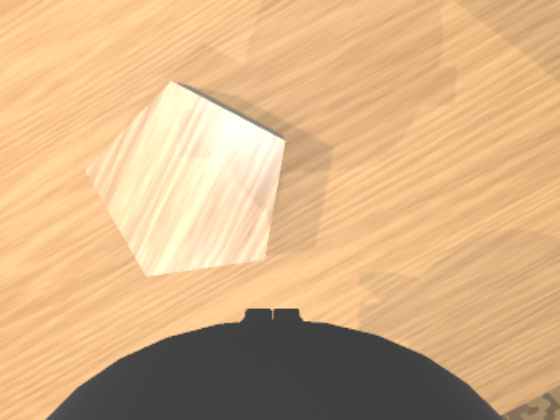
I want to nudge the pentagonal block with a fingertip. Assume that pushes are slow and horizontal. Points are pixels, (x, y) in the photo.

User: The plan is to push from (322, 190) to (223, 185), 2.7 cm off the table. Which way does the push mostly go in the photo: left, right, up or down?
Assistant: left

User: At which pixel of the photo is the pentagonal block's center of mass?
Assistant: (198, 179)

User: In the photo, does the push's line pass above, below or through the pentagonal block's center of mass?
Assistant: Through it

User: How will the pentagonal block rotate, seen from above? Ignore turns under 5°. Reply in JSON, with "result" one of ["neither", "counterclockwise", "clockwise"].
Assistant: {"result": "neither"}
